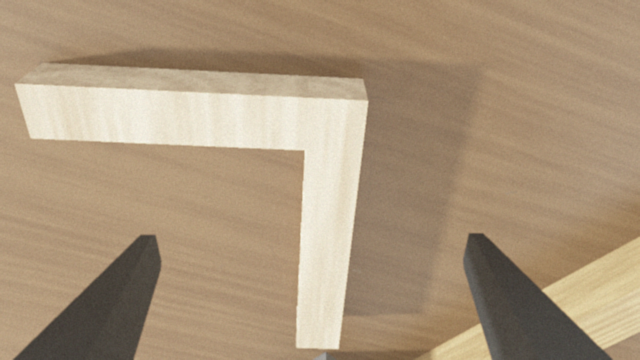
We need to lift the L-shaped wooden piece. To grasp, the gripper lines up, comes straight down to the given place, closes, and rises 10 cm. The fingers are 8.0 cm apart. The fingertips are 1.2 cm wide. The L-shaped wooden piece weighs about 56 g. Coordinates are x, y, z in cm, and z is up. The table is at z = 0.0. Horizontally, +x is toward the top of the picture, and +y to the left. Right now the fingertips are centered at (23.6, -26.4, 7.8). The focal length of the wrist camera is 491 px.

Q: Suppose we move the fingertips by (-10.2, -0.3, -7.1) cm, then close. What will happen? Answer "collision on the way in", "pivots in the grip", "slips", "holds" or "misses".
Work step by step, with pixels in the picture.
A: Open fingertips: (240, 308) and (401, 307)
Their height above the table: 0.6 cm
Way in: clear.
The fingers overlap it by 1.4 cm from their tips.
Width at the pads: 2.0 cm
Once gripped, the pads press on it head-on.
Weight: about 56 g
Center of mass: (266, 182), 8.0 cm horizontally from the middle of where it's gripped
The pads can hold that.
Answer: holds
